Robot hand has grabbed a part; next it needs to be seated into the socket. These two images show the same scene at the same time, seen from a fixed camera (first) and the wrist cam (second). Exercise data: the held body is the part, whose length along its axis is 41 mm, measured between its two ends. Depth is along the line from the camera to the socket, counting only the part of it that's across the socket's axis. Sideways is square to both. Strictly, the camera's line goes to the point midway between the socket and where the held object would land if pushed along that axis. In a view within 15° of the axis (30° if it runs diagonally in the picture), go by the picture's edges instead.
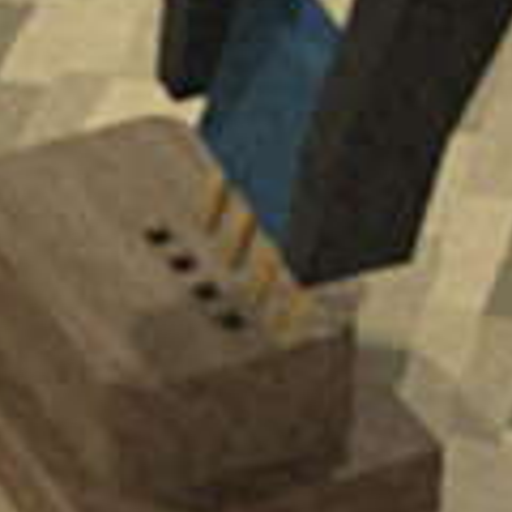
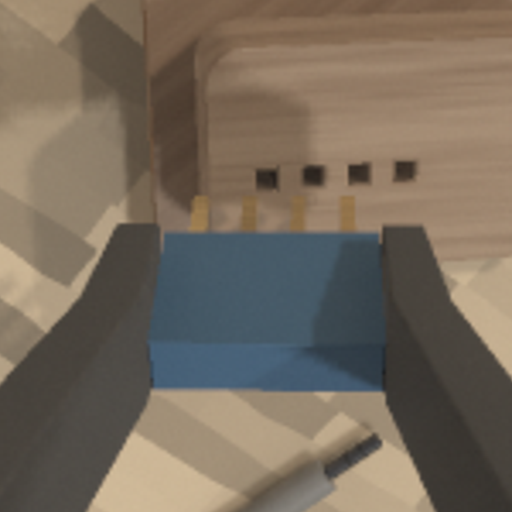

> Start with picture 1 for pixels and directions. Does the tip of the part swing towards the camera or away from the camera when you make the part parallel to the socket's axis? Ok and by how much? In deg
3° towards

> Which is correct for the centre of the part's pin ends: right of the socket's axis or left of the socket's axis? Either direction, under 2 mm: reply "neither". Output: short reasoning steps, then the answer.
Tip at [243, 283], socket at [196, 276]
Gap along the axis ≈ 5.3 mm
Pushed straight in, it lands at [243, 314]
Its miss has a component of 46.2 px right
Scale that way ≈ 6.94 px/mm
Offset = 46.2 / 6.94 = 6.7 mm
Answer: right

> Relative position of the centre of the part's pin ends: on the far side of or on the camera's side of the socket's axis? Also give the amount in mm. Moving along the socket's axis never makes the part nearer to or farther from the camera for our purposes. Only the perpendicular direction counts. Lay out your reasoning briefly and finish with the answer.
Picture 1: tip at [243, 283], socket at [196, 276]
Picture 2: tip at [274, 201], socket at [336, 176]
Let g be the gap along the axis, d the offset away from picture 1's camera, and s the offset to the right in picture 1
s ≈ 6.7 mm
In picture 1 it looks -1.0 mm out along the axis: 0.83 g + 0.56 d = -1.0
In picture 2 it looks -10.9 mm across the axis (right is positive): 0.56 d - 0.83 s = -10.9
Solving: g = 5.2 mm, d = -9.5 mm
Answer: 9.5 mm to the camera's side

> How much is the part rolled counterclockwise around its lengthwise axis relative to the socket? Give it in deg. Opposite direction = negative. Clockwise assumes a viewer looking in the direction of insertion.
1

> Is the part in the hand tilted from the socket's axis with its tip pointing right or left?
left

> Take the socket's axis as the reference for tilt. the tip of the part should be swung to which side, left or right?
right
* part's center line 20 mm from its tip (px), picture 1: [285, 172]
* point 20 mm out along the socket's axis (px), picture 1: [195, 158]
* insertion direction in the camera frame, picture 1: [0.00, 0.73, 0.69]
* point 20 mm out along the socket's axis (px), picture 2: [362, 220]
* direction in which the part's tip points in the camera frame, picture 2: [-0.02, -0.62, 0.78]
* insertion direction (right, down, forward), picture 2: [-0.21, -0.41, 0.89]
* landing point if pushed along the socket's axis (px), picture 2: [269, 190]
